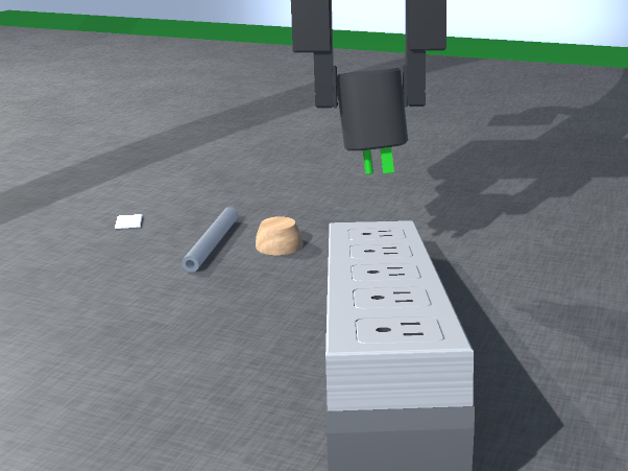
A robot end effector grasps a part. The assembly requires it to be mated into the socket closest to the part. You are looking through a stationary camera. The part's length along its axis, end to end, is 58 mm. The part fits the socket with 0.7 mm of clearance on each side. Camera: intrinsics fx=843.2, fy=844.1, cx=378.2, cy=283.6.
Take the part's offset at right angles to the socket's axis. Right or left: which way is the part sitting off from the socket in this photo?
right

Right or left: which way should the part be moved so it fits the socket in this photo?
left

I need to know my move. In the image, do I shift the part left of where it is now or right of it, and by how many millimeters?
Left of it, 2.3 mm

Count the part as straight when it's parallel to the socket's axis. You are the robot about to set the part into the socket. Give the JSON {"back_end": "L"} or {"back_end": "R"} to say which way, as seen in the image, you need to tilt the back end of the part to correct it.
{"back_end": "R"}
